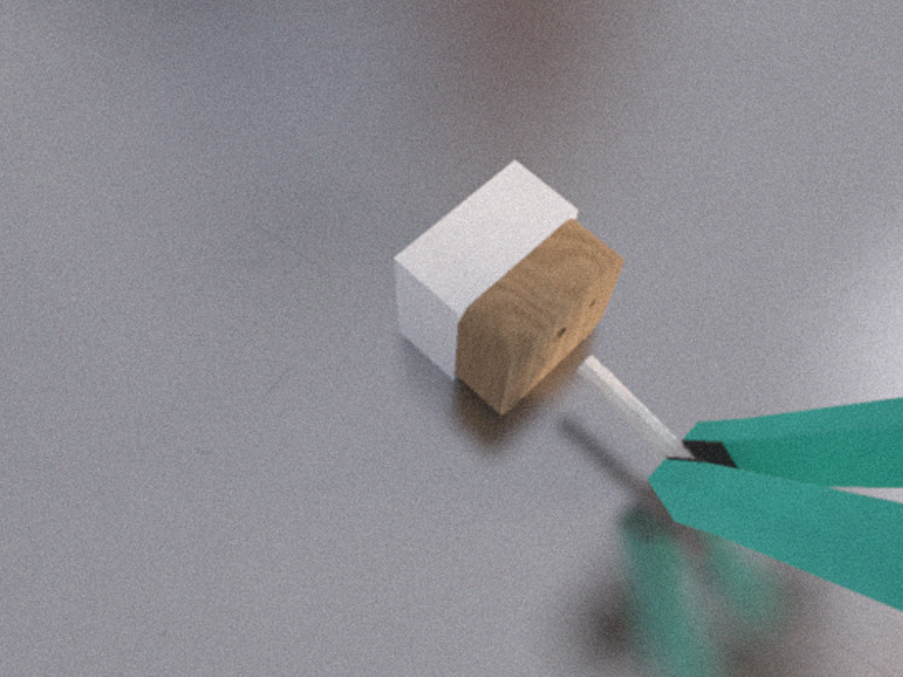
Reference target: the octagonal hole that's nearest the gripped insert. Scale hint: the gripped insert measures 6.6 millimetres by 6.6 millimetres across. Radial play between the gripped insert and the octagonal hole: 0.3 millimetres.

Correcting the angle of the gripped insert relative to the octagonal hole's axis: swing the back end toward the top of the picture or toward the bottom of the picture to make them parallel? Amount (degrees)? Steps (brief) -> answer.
Tip at (584, 363)
30 mm back along its center line: (653, 430)
If it were straight, that would be at (657, 425)
The difference has a component of 6.8 px toward the bottom of the picture
At about 3.27 px/mm, that's 6.8 / 3.27 = 2.1 mm
Its back end leans asin(2.1 / 30) = 4° that way, so its tip points toward the top of the picture
=> 4° up

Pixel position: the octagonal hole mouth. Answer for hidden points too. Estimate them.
(558, 336)

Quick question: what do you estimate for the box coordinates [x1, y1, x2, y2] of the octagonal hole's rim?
[550, 327, 566, 345]

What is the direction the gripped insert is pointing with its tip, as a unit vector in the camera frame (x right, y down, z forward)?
[-0.69, -0.70, 0.20]

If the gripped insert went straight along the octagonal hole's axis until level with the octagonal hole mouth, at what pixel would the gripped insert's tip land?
(557, 340)
